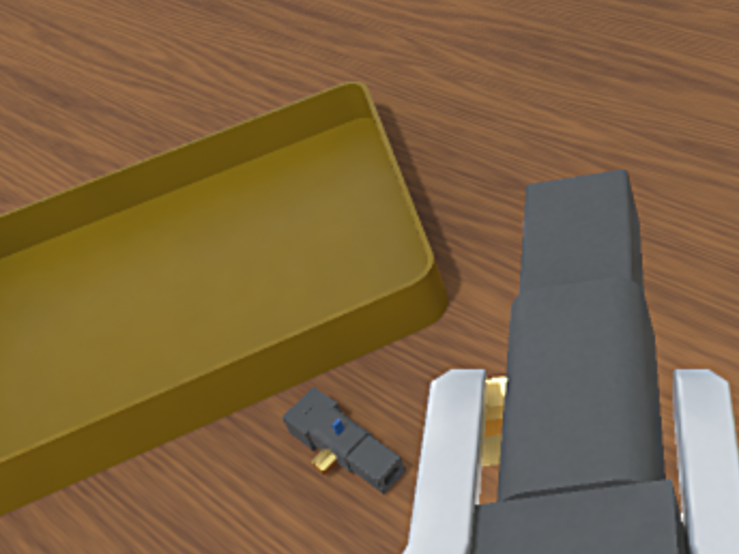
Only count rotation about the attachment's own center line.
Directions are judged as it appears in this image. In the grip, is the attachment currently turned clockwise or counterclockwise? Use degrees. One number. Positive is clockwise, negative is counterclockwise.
-12

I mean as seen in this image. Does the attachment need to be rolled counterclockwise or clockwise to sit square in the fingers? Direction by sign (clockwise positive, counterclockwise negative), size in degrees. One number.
12
